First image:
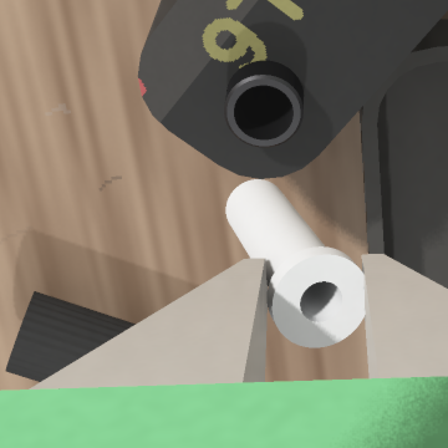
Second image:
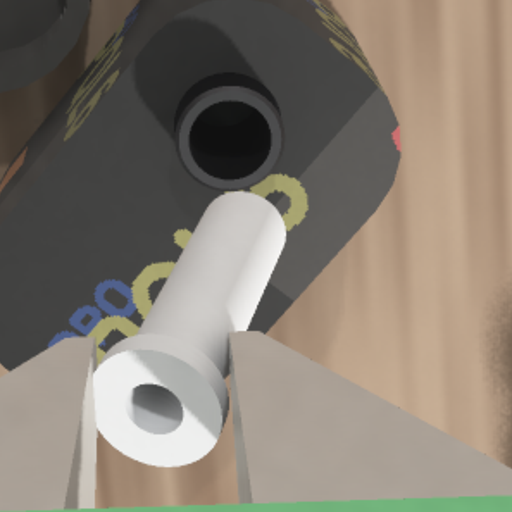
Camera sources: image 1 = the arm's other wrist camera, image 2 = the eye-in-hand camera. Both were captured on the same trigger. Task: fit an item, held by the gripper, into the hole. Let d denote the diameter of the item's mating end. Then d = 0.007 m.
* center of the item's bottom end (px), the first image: (255, 208)
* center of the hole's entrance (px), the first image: (263, 113)
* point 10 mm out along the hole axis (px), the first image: (260, 144)
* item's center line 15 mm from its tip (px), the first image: (289, 256)
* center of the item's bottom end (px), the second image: (243, 229)
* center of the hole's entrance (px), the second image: (230, 140)
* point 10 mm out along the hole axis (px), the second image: (234, 171)
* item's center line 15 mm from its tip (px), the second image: (196, 323)
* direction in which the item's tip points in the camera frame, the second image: [0.30, -0.46, 0.84]
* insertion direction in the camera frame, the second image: [0.02, -0.33, 0.94]
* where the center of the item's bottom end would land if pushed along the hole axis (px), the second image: (230, 138)
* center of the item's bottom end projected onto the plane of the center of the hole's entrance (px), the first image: (263, 114)
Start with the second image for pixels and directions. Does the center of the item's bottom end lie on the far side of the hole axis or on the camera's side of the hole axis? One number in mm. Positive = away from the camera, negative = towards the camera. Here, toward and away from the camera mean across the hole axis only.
-0.2
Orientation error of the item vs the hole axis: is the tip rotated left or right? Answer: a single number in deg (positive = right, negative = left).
17.1
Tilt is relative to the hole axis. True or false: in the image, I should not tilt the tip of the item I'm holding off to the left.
False
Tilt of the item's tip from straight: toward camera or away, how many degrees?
Toward, 6.1°
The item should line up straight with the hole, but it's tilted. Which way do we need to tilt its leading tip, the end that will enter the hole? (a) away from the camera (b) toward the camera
a
